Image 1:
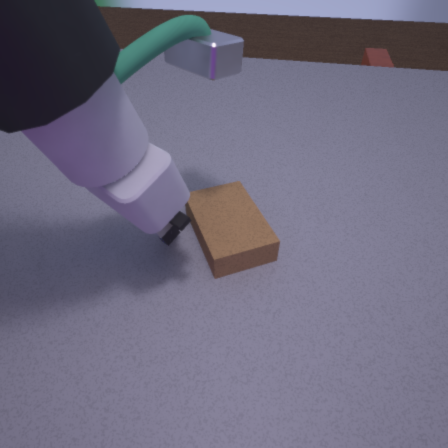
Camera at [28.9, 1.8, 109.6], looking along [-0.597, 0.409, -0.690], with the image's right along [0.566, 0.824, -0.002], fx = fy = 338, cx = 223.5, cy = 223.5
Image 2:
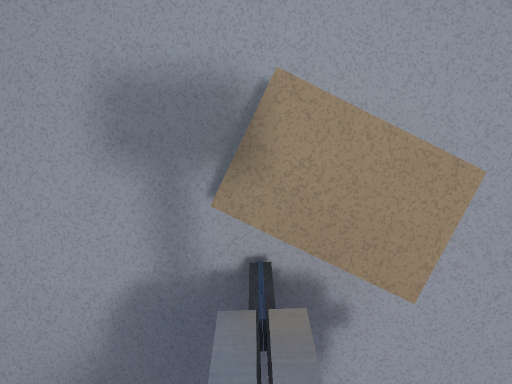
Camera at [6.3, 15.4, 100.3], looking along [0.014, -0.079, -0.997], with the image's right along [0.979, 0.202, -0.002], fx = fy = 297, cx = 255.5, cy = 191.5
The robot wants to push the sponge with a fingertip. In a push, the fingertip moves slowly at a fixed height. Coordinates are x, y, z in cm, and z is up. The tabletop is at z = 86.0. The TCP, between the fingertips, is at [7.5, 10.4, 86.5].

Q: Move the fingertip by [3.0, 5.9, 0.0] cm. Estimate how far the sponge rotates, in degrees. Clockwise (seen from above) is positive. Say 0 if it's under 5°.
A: 0
